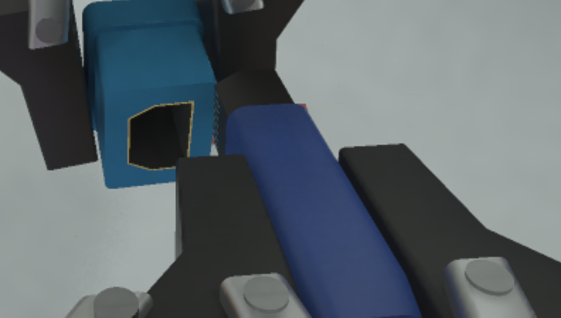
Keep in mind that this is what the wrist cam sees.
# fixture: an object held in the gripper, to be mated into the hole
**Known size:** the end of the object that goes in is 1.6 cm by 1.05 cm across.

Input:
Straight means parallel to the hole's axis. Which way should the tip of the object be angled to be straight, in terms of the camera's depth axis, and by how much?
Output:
Toward the camera, 15°
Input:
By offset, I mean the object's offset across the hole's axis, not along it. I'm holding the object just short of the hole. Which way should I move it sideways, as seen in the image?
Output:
Left.
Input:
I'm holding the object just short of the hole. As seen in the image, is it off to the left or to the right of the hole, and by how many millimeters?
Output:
To the right, 16 mm
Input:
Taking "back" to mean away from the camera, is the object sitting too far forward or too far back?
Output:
too far forward
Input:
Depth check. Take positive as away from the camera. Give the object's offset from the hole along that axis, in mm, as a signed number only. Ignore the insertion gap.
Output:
-3
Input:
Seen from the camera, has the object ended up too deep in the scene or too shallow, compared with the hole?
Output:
Too shallow
